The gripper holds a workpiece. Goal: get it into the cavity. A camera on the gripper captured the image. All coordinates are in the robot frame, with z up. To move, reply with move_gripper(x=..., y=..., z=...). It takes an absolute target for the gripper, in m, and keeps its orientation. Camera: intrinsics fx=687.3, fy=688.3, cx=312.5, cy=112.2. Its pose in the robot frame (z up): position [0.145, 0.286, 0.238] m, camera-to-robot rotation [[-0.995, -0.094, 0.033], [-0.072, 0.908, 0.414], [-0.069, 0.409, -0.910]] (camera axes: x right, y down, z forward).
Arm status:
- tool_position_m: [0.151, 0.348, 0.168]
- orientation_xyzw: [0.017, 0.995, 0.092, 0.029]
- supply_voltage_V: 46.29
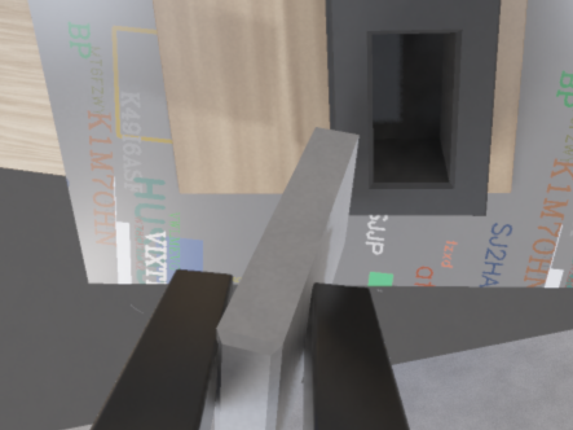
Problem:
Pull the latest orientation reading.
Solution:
[0.017, 0.995, 0.092, 0.029]
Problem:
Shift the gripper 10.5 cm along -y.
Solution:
move_gripper(x=0.151, y=0.243, z=0.168)
